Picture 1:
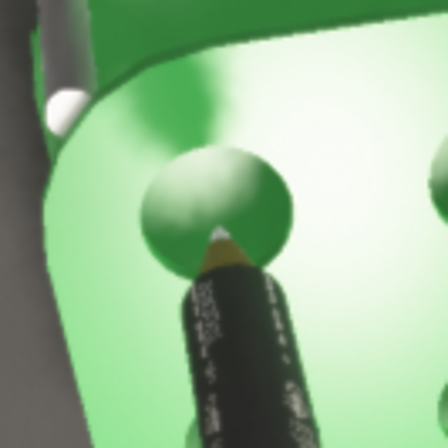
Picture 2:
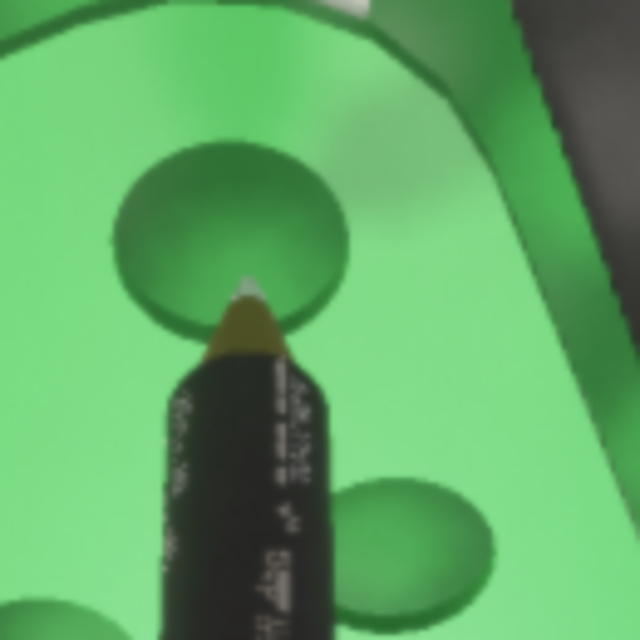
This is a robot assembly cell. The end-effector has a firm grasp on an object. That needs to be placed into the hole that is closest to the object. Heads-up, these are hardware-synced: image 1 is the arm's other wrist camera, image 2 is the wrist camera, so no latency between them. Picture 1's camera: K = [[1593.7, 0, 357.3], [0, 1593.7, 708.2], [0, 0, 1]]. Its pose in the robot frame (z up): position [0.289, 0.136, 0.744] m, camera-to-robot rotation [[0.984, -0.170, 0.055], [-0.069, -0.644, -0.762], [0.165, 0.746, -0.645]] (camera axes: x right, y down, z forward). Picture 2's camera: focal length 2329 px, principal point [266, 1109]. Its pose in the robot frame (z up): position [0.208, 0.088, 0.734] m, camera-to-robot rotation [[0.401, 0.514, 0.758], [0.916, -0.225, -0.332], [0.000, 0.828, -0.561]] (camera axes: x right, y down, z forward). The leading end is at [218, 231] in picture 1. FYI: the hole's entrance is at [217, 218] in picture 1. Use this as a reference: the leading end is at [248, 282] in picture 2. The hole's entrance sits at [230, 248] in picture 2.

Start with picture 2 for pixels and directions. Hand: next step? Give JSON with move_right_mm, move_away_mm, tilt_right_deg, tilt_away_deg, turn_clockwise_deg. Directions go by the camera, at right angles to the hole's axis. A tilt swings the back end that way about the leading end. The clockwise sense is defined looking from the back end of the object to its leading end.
{"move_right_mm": -1.1, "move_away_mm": 0.8, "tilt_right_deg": 0, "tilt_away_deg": 0, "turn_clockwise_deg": 0}
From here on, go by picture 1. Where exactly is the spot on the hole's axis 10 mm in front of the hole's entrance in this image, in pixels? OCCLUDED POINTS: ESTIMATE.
[229, 276]
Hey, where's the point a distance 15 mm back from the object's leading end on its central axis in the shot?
[237, 324]
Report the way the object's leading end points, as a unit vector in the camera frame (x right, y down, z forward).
[-0.17, -0.74, 0.65]
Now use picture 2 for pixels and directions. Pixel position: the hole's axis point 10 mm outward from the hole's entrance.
[229, 349]
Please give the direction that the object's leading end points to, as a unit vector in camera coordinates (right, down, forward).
[0.00, -0.83, 0.56]
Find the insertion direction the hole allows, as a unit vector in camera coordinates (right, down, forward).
[0.00, -0.83, 0.56]
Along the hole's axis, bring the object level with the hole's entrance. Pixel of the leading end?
[248, 238]
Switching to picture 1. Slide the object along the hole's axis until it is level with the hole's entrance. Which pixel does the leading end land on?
[213, 206]
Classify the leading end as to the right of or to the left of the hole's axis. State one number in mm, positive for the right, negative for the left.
-0.2
